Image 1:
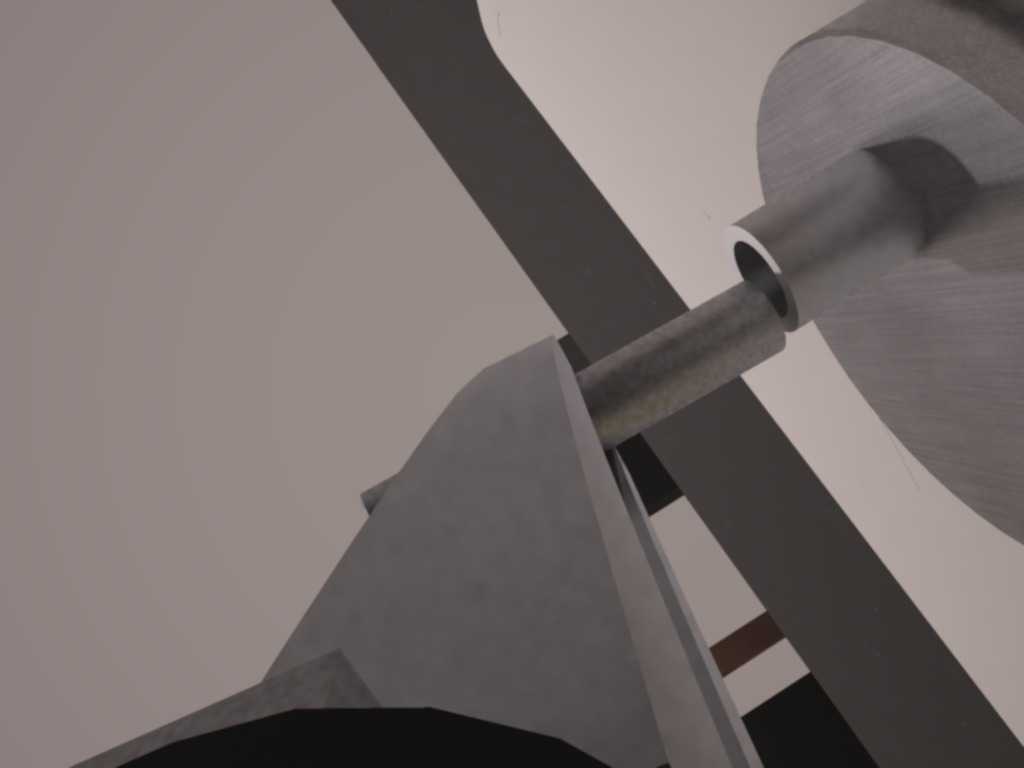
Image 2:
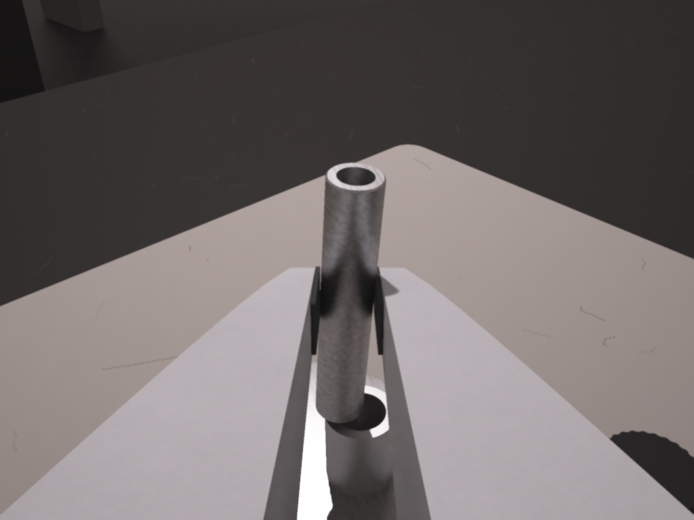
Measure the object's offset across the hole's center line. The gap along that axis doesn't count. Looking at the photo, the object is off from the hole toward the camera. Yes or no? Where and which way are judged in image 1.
No

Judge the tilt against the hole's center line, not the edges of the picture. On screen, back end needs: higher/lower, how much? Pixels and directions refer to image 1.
Lower, 2°

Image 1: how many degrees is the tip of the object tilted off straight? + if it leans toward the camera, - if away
-3°

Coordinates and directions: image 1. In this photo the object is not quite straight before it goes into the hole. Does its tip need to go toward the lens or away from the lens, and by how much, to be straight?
Toward the lens, 3°

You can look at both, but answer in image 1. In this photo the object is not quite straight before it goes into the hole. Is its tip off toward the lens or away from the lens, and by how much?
Away from the lens, 3°

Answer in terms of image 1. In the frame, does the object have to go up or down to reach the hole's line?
It has to go up in the frame.
